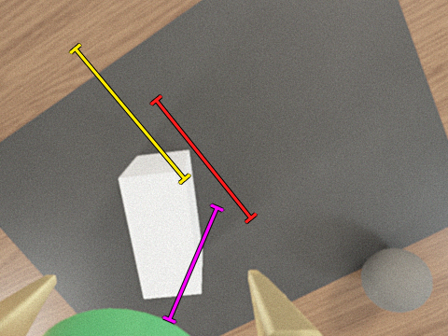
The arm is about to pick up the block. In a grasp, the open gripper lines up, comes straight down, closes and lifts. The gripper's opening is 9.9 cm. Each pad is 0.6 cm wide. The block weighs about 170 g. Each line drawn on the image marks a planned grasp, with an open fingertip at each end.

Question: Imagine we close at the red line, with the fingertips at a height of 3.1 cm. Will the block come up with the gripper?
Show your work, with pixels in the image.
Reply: Open fingertips: [156, 100] and [250, 218]
Way in: clear.
Between the pads: nothing. They close 0.6 cm to the side of it.
Answer: No.
